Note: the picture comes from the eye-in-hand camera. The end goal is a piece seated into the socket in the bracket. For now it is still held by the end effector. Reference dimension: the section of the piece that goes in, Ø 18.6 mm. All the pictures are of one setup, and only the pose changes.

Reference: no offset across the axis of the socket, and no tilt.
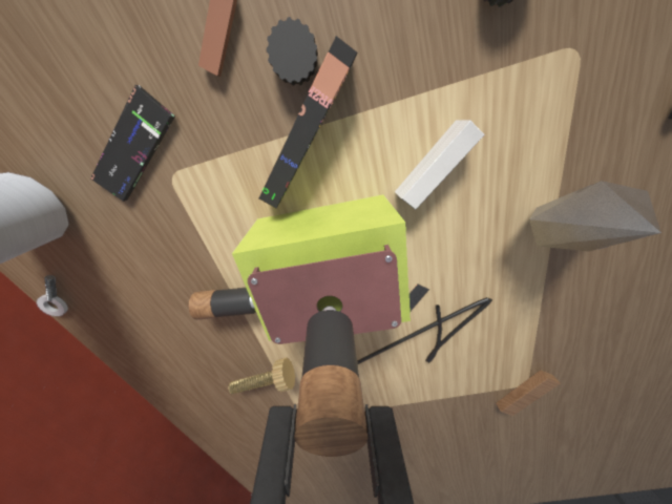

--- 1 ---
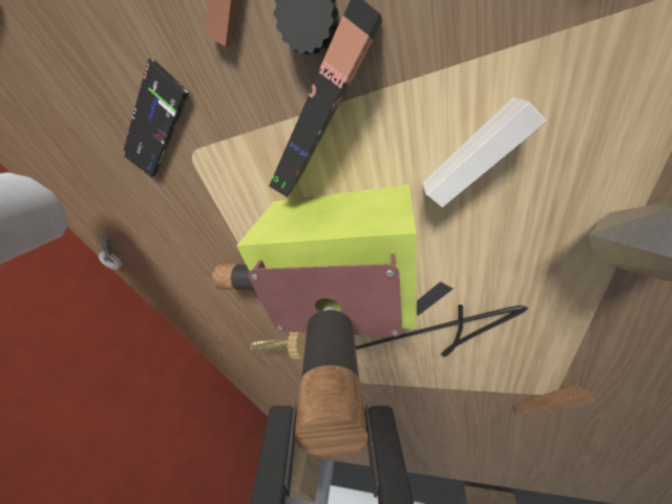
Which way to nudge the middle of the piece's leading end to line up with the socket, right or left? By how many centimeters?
0.18 cm left

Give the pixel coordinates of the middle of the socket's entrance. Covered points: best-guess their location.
(327, 307)

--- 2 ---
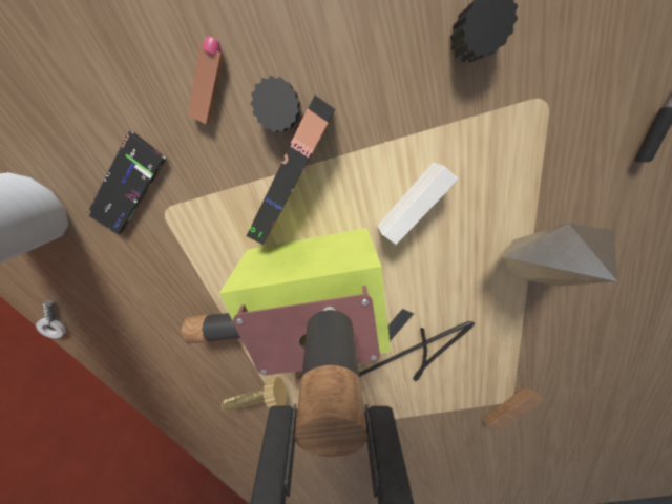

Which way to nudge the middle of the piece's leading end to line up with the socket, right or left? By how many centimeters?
1.23 cm left

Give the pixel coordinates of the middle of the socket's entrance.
(311, 342)

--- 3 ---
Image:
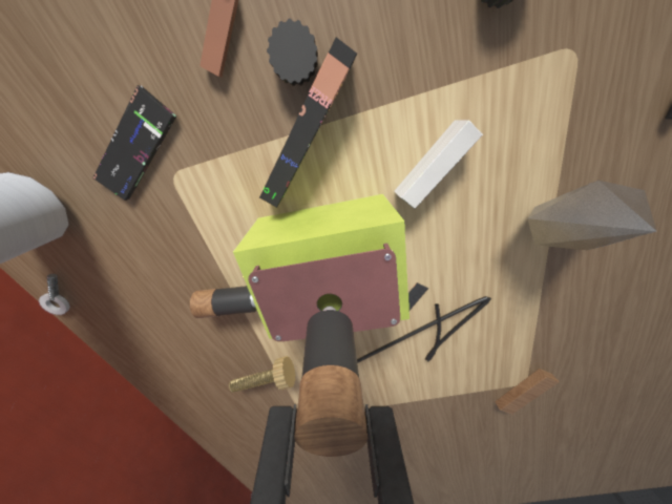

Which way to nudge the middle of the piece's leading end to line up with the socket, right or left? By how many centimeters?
0.00 cm

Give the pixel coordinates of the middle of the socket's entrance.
(329, 304)

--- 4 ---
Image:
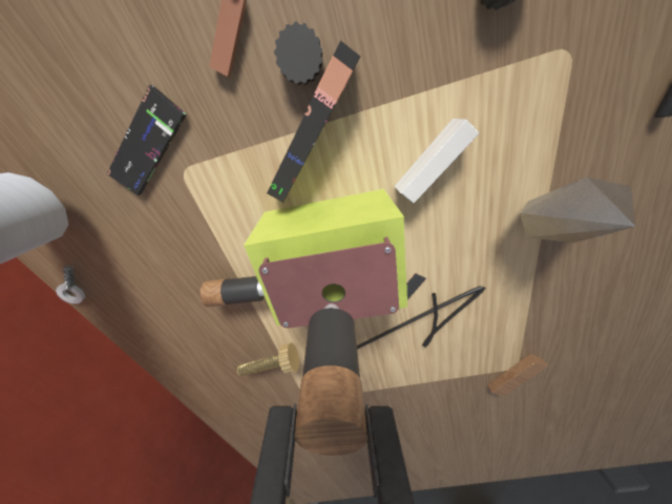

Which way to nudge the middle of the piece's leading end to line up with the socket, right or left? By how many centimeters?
0.18 cm right

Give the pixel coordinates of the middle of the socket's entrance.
(333, 293)

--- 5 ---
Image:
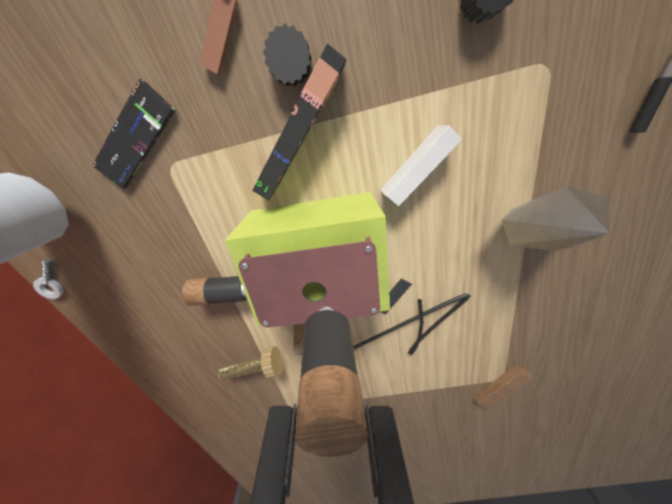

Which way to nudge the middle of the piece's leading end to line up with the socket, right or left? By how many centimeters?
0.96 cm left

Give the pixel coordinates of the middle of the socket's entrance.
(314, 292)

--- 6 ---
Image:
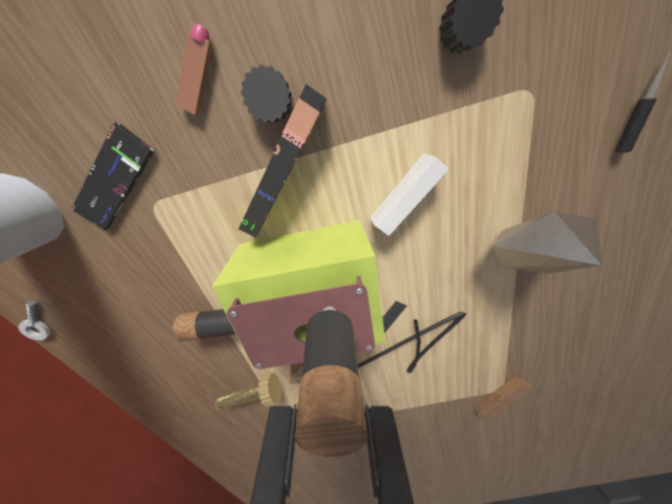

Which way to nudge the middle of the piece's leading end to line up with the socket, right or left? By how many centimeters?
1.67 cm left

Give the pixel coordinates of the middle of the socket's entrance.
(306, 333)

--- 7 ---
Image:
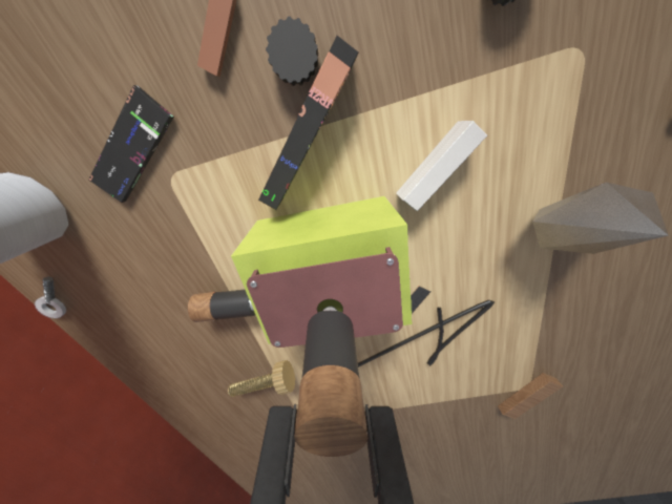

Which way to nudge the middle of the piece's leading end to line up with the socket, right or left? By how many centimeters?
0.00 cm

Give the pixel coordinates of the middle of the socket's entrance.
(330, 309)
